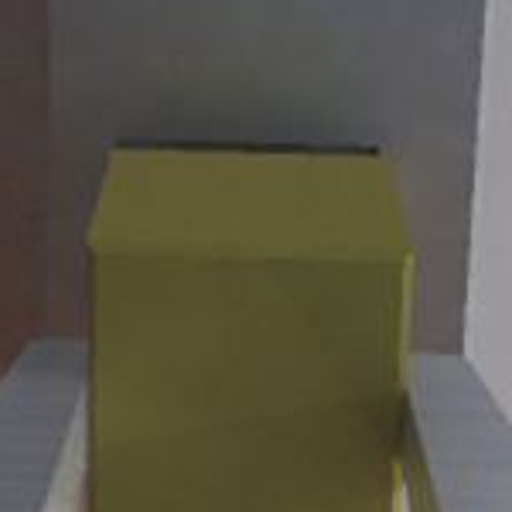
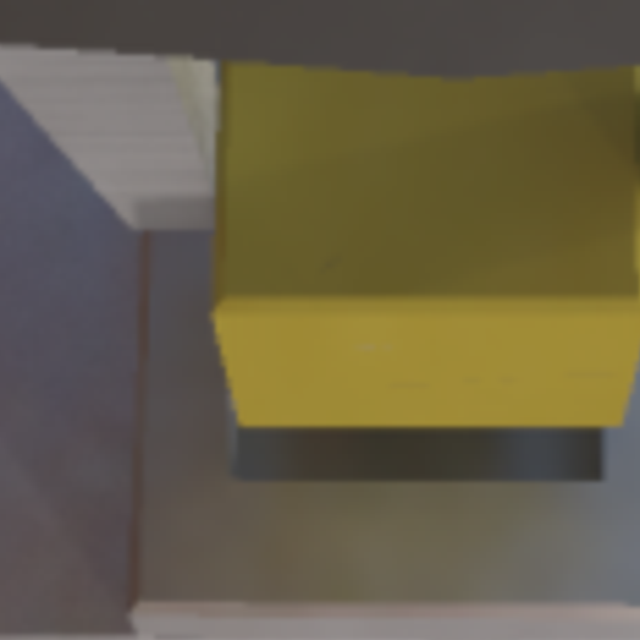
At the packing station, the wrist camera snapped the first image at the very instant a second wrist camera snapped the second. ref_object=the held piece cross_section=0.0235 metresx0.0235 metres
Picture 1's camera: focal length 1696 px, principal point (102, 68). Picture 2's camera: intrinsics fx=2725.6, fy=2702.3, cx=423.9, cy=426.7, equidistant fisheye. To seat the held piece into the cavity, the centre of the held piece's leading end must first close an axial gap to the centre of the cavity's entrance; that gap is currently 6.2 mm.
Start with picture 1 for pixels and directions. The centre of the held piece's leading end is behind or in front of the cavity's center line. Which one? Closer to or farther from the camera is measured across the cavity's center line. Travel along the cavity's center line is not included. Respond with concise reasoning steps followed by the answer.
Picture 1: leading end at (247, 279), cavity at (239, 269)
Picture 2: leading end at (430, 251), cavity at (418, 302)
Let g be the gap along the axis, d the offset away from picture 1's camera, and s the offset to the right in picture 1
s ≈ 0.8 mm
In picture 1 it looks 0.9 mm out along the axis: 0.35 g + 0.94 d - 0.01 s = 0.9
In picture 2 it looks 3.2 mm out along the axis: 0.31 g - 0.95 d - 0.01 s = 3.2
Solving: g = 6.2 mm, d = -1.3 mm
Answer: In front
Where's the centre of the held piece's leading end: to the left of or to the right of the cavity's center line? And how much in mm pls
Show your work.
Leading end at (247, 279), cavity at (239, 269)
Gap along the axis ≈ 6.2 mm
Pushed straight in, it lands at (248, 254)
Its miss has a component of 8.6 px to the right
Scale that way ≈ 11.01 px/mm
Offset = 8.6 / 11.01 = 0.8 mm
Answer: 0.8 mm right
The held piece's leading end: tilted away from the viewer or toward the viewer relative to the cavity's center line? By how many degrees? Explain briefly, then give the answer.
If it were straight, the held piece would be seen about 21° from end-on
It's seen about 21° from end-on
Its tail end leans 21 - 21 = 0°
Answer: 0 degrees
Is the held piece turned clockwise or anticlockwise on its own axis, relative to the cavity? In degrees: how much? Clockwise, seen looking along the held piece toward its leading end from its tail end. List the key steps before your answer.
Across its leading end, its midline runs from (121, 275) to (375, 283)
Matched to the cavity, that would run from (121, 274) to (375, 284)
So it's rolled about 0°
Answer: 0 degrees
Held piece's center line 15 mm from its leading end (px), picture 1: (246, 347)
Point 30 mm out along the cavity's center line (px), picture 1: (234, 411)
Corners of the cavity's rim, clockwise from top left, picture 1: (108, 137), (379, 146), (366, 397), (106, 385)
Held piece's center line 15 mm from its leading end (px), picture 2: (431, 168)
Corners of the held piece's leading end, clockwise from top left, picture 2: (258, 91), (602, 91), (609, 419), (251, 419)
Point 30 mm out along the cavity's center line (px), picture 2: (417, 135)
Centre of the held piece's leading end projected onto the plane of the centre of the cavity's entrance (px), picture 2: (430, 282)
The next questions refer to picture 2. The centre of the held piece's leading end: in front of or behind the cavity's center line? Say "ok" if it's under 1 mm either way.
Behind
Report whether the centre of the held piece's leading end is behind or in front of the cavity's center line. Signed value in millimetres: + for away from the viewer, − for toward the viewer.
+1.4
